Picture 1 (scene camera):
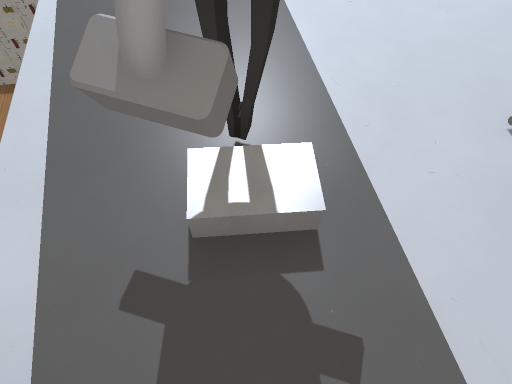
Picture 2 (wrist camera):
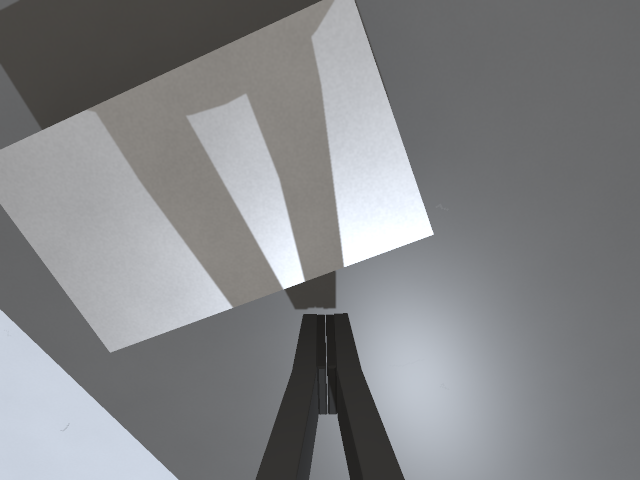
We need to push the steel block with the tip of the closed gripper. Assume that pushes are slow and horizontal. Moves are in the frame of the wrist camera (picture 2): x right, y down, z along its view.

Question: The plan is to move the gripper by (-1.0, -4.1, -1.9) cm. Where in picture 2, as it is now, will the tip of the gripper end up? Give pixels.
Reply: (289, 194)

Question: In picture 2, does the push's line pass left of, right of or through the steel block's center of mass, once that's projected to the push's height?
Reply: Right of it

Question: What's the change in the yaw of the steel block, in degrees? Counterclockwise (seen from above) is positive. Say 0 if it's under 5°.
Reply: 18

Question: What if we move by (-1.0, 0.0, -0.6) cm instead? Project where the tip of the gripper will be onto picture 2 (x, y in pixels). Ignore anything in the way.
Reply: (291, 340)

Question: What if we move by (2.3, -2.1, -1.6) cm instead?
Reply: (412, 269)
